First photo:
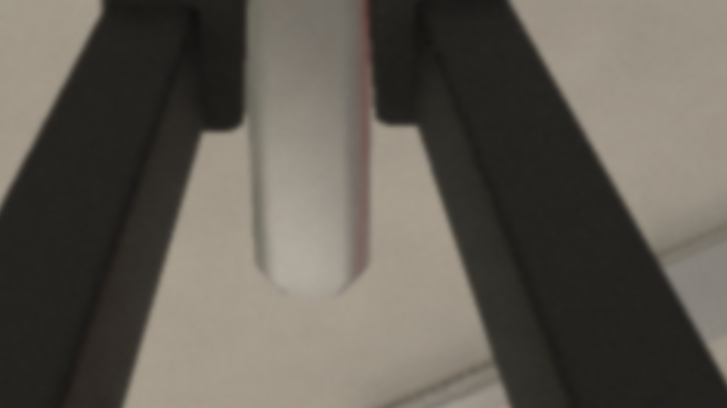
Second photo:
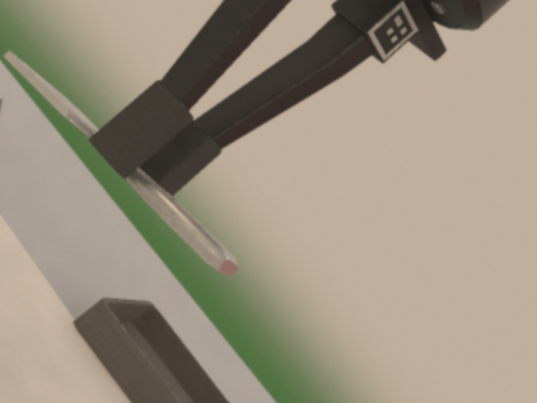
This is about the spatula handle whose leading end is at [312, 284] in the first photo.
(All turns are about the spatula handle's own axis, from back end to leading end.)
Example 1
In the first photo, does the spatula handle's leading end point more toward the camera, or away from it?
away

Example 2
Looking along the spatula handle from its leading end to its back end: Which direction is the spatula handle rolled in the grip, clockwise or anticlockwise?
anticlockwise

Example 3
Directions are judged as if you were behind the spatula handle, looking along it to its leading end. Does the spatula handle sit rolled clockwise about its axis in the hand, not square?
yes

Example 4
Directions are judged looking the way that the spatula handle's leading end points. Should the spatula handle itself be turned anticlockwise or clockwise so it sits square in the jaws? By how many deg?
anticlockwise, 5 degrees

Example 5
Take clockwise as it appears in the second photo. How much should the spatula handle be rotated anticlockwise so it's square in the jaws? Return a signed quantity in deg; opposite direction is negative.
-5
